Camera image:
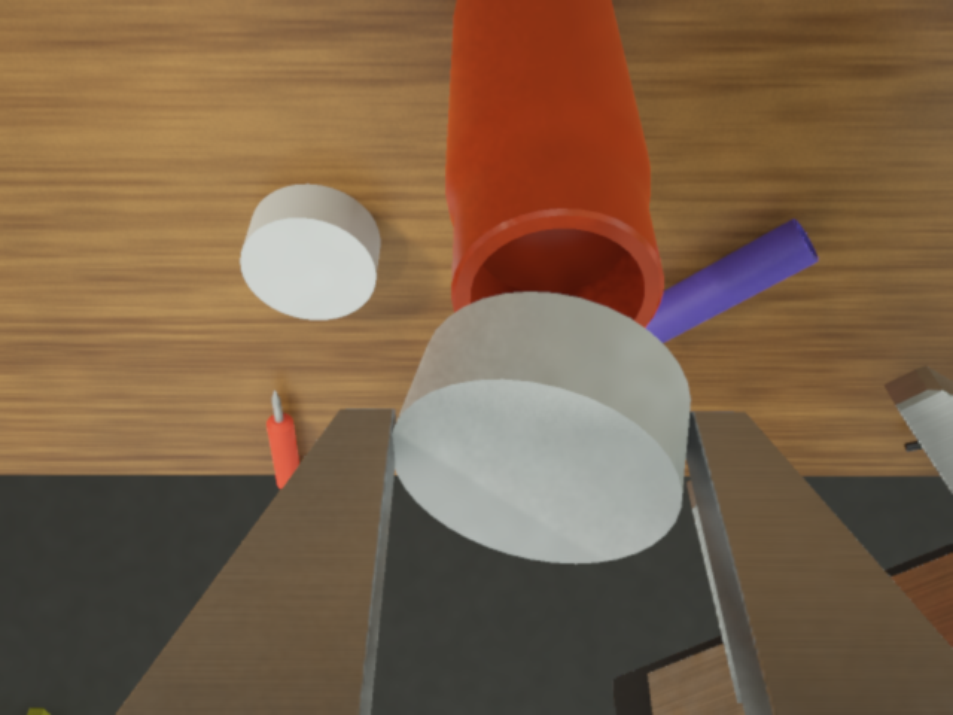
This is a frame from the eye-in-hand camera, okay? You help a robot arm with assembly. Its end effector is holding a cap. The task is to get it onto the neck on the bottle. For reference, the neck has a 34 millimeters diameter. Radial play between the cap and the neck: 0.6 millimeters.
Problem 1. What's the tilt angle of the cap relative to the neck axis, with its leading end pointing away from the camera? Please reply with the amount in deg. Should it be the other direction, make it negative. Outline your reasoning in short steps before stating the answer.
Leading end at (553, 393)
10 mm back along its center line: (539, 448)
If it were straight, that would be at (557, 450)
The difference has a component of 1.9 px closer to the camera
At about 4.53 px/mm, that's 1.9 / 4.53 = 0.4 mm
Its rear end leans asin(0.4 / 10) = 2° that way, so its leading end points farther from the camera
So: 2

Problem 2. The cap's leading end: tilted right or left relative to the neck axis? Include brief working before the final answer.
Leading end at (553, 393)
10 mm back along its center line: (539, 448)
If it were straight, that would be at (557, 450)
The difference has a component of 17.6 px left
At about 7.56 px/mm, that's 17.6 / 7.56 = 2.3 mm
Its rear end leans asin(2.3 / 10) = 13° that way, so its leading end points right
So: Right

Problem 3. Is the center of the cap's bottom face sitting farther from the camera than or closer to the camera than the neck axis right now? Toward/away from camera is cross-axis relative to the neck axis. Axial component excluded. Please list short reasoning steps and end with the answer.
Leading end at (553, 393), neck at (557, 297)
Gap along the axis ≈ 21.4 mm
Pushed straight on, it lands at (545, 290)
Its miss has a component of 8.5 px closer to the camera
Scale that way ≈ 4.63 px/mm
Offset = 8.5 / 4.63 = 1.8 mm
So: Closer
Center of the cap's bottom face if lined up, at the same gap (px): (566, 400)
